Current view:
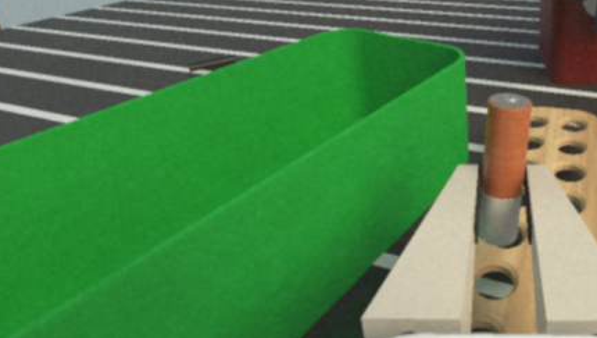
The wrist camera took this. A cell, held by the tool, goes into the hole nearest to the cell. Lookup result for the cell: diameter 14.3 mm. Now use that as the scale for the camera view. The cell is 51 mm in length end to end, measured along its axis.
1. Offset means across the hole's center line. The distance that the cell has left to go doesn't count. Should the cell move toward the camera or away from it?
toward
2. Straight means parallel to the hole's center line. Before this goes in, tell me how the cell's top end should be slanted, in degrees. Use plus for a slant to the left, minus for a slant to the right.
+6°
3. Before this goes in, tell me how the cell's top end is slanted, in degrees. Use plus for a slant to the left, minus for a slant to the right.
-6°
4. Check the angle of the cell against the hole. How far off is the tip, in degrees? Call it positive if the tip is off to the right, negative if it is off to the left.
-6°
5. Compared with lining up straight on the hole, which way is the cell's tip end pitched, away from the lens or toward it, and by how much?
Toward the lens, 6°
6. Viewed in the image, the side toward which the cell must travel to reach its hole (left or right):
Left
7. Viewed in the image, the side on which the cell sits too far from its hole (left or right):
Right
